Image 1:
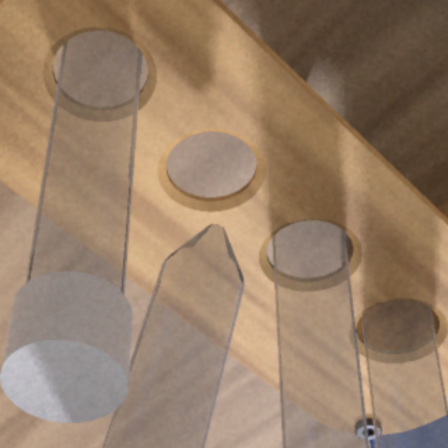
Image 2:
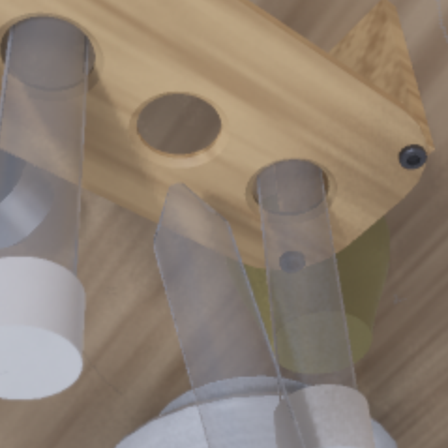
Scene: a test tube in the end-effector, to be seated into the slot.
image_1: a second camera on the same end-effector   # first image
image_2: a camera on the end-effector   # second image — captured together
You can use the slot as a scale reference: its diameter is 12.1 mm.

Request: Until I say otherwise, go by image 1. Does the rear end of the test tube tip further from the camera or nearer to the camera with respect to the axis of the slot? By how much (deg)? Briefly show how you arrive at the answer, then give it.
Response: If it were straight, the test tube would be seen about 43° from end-on
It's seen about 40° from end-on
Its rear end leans 43 - 40 = 3° nearer to the camera, so its tip points further from the camera
Final answer: nearer, 3°
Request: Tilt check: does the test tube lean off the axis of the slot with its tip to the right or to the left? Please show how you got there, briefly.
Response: Tip at [215, 231]
30 mm back along its center line: [166, 404]
If it were straight, that would be at [215, 418]
The difference has a component of 49.6 px to the left
At about 9.26 px/mm, that's 49.6 / 9.26 = 5.4 mm
Its rear end leans asin(5.4 / 30) = 10° that way, so its tip points to the right
Final answer: right
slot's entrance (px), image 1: [211, 171]
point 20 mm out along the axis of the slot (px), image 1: [210, 277]
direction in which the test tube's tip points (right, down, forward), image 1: [0.27, -0.66, 0.70]
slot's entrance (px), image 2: [179, 131]
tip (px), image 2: [177, 189]
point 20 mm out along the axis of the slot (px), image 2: [183, 231]
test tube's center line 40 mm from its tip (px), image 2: [252, 432]
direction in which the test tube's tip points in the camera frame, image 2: [-0.32, -0.74, 0.59]
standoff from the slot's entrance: 11.9 mm
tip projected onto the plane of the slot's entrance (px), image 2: [175, 132]
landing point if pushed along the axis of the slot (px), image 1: [215, 171]
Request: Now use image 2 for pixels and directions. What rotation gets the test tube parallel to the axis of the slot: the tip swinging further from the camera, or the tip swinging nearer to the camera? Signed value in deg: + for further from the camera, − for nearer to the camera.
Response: 1
